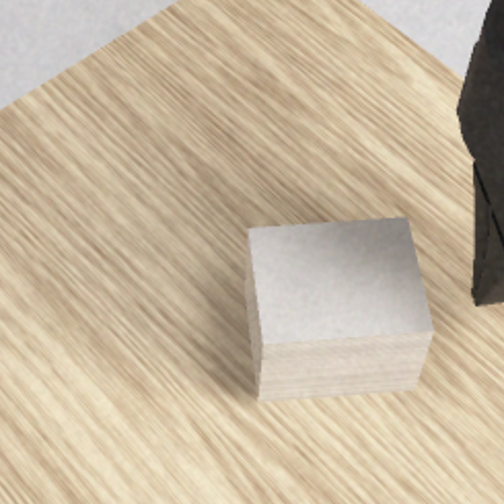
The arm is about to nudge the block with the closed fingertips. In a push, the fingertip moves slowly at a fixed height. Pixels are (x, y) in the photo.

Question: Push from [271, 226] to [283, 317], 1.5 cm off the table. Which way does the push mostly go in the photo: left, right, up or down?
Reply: down

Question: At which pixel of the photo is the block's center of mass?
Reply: [332, 310]

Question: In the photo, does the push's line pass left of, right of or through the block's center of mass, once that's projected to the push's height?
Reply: Left of it

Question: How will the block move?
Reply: It slides, and turns counterclockwise by about 30° (seen from above).
